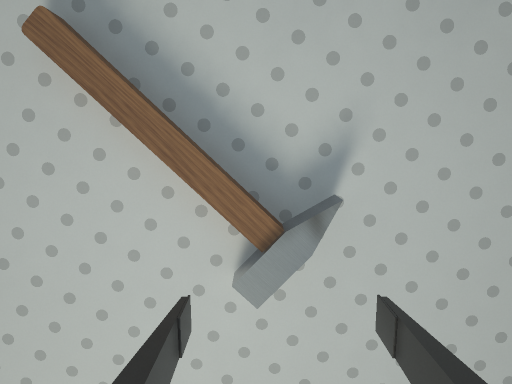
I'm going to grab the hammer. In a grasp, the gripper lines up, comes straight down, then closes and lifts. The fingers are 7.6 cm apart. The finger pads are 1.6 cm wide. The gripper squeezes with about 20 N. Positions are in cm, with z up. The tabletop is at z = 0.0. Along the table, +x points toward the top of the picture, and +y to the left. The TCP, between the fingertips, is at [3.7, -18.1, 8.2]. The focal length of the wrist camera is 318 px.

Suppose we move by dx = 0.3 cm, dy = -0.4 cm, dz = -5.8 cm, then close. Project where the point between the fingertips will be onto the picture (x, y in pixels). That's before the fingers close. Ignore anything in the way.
[282, 256]

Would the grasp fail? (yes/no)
yes

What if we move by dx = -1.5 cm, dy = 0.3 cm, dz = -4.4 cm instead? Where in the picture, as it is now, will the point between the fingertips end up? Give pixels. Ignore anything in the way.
[270, 296]

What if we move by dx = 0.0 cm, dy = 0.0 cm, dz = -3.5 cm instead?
[278, 277]
